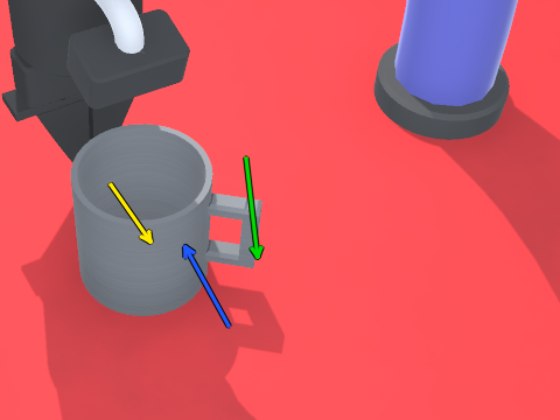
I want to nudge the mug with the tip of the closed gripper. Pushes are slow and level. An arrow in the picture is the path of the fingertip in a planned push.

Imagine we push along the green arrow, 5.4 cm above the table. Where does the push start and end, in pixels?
From (246, 158) to (257, 257)

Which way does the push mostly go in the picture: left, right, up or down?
down

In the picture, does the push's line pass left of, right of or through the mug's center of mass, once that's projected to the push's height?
Right of it

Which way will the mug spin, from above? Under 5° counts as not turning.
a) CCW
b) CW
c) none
b
